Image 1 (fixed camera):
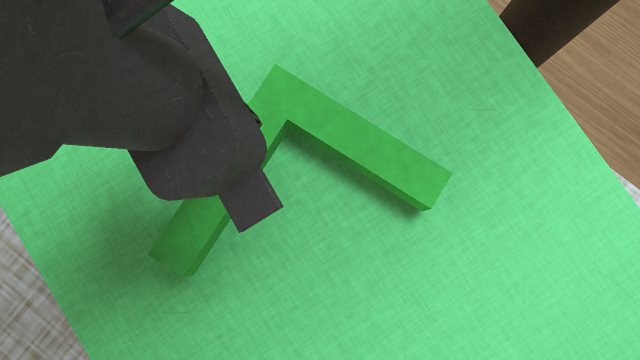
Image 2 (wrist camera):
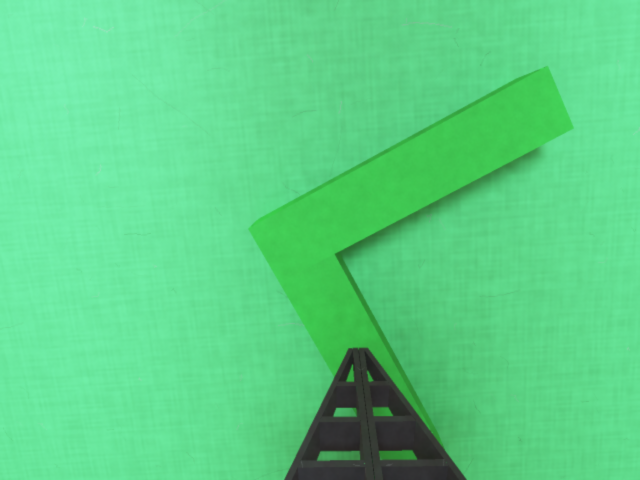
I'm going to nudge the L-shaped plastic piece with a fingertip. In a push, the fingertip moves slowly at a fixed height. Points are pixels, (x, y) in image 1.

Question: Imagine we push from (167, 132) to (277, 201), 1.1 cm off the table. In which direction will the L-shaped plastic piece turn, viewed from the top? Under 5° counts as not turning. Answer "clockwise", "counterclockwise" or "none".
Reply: counterclockwise
